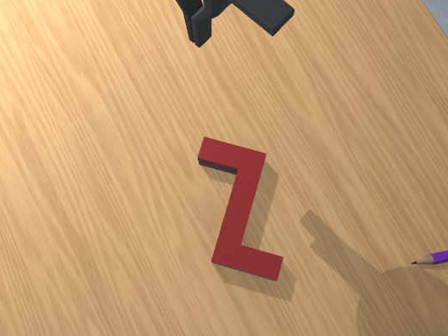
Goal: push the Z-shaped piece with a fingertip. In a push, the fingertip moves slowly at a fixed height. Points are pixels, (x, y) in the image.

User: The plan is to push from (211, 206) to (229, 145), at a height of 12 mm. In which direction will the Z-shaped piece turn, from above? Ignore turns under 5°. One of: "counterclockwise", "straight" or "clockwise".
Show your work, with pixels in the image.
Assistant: In the image, it goes mostly up.
The center of mass is at (239, 208).
The push's line passes left of the center of mass.
Pushing up, left of the center of mass, turns it clockwise.
Answer: clockwise
